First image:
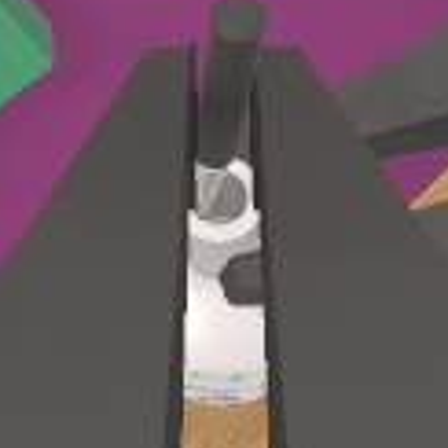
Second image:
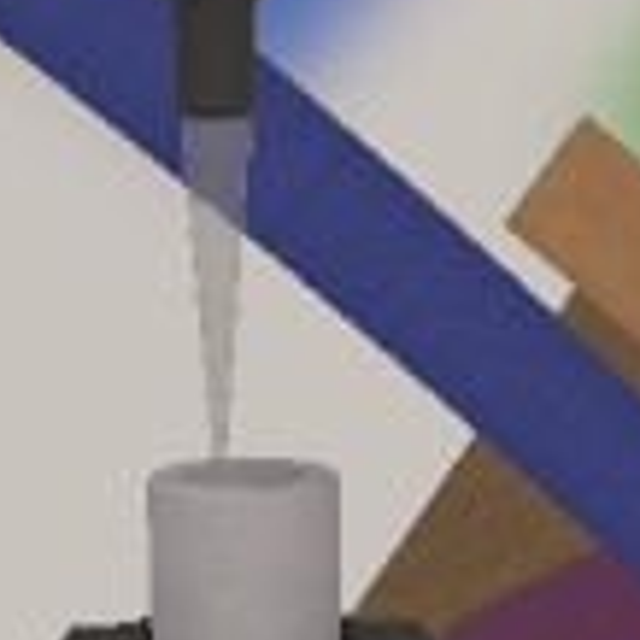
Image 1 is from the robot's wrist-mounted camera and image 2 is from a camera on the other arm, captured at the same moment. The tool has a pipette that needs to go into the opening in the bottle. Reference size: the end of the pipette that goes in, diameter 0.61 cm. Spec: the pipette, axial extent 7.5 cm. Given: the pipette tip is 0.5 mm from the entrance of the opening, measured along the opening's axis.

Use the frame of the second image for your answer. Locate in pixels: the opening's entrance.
(243, 473)

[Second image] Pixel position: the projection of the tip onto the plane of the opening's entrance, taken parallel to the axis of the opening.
(219, 466)

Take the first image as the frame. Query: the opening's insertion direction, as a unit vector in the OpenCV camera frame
[0.03, 0.50, 0.86]

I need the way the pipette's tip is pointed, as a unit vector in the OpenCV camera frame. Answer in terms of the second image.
[0.01, 0.96, 0.29]

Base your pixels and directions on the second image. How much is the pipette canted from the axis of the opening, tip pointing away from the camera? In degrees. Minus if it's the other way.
+5

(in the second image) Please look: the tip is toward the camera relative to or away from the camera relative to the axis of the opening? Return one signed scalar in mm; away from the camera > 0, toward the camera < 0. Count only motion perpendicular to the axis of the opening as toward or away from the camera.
+3.7

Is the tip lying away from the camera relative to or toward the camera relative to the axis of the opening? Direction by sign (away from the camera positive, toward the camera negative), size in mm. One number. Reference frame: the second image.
+3.7

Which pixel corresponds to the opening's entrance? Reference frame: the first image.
(219, 197)

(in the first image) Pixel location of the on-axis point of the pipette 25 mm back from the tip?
(212, 164)

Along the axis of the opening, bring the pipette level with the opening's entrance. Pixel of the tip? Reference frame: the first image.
(203, 213)

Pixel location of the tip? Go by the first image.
(203, 212)

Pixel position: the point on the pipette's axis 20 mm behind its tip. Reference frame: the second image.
(217, 239)

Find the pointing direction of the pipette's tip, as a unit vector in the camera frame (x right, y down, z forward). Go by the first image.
[-0.05, 0.53, 0.85]

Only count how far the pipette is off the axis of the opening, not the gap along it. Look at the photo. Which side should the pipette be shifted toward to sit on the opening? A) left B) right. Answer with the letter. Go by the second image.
B

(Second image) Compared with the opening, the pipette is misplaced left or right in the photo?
Left

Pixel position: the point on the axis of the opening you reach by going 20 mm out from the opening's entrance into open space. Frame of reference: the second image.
(239, 245)

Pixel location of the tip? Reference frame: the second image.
(219, 460)

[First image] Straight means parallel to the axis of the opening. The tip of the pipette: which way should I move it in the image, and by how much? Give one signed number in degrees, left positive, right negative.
-5°

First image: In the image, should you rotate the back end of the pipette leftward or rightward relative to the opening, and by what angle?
Leftward, 5°
